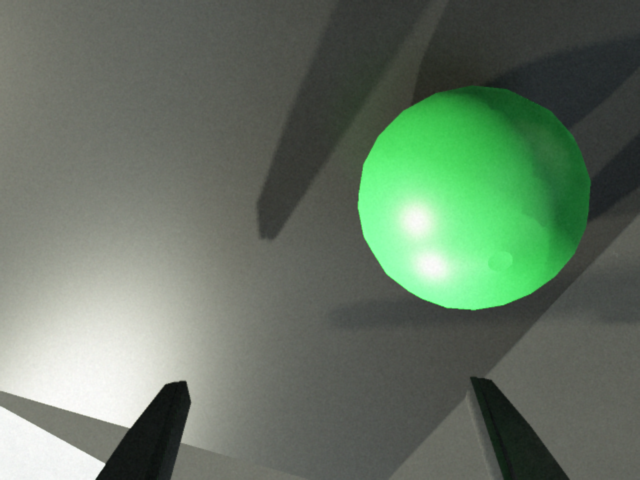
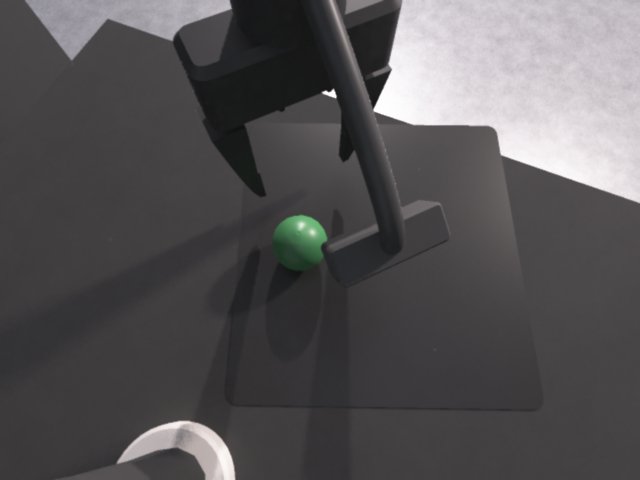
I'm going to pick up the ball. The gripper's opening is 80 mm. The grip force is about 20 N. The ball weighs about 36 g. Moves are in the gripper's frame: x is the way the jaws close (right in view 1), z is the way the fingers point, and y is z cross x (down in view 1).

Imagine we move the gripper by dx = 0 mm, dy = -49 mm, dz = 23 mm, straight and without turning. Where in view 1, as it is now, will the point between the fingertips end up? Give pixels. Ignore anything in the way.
[325, 199]

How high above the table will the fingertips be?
2 mm

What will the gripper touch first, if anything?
The ball

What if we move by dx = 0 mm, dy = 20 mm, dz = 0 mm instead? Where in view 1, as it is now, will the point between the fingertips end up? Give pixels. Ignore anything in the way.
[328, 433]

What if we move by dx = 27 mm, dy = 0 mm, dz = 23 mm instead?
[410, 331]
